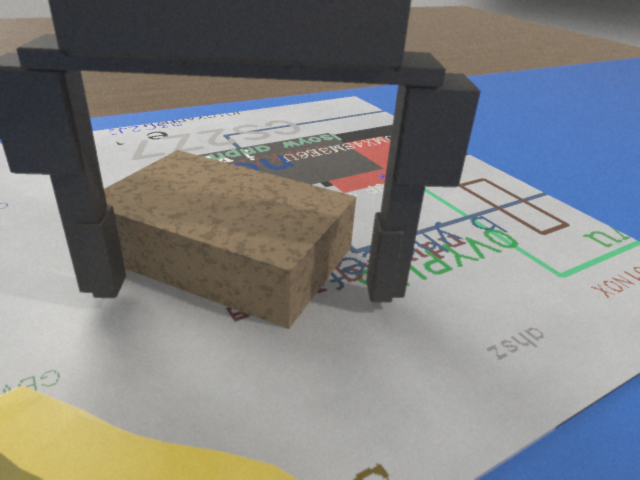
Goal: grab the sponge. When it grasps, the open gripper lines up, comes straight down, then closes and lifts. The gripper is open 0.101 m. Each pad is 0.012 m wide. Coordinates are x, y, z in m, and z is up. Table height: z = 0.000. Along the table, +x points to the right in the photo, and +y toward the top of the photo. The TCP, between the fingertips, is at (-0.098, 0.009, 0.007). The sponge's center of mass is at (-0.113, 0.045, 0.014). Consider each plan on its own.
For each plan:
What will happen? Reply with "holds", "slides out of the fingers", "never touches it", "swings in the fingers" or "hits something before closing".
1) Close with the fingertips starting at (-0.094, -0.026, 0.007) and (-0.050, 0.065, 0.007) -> holds
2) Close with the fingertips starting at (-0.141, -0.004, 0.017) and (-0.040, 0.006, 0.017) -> slides out of the fingers
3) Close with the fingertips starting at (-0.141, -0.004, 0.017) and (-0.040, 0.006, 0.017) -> slides out of the fingers
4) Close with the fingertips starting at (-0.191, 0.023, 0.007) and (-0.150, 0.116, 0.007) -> never touches it
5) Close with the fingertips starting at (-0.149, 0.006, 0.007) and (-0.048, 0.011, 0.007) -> slides out of the fingers
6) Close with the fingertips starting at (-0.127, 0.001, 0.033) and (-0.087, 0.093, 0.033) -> never touches it
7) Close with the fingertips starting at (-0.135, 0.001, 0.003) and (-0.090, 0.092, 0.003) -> holds
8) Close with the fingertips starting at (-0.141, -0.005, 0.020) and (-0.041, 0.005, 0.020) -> slides out of the fingers
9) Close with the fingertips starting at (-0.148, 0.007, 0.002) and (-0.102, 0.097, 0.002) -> holds
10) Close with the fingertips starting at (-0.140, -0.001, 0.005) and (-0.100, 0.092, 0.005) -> holds
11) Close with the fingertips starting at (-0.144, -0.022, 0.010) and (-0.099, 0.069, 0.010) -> hits something before closing
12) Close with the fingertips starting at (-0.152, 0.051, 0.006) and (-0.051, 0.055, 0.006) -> hits something before closing
